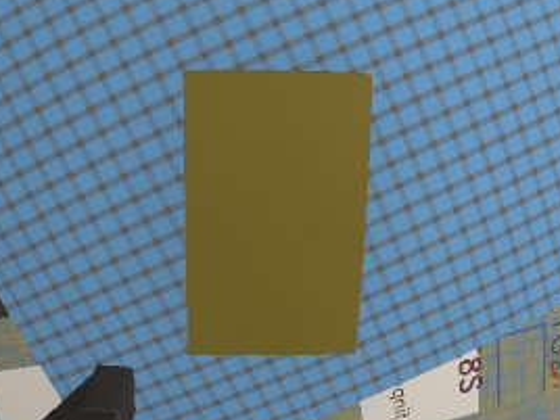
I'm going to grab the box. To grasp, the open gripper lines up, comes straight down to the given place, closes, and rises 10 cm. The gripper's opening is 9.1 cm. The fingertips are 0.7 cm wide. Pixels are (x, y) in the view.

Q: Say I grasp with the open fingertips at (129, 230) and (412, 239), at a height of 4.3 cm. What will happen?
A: The fingers miss it, and close on air.
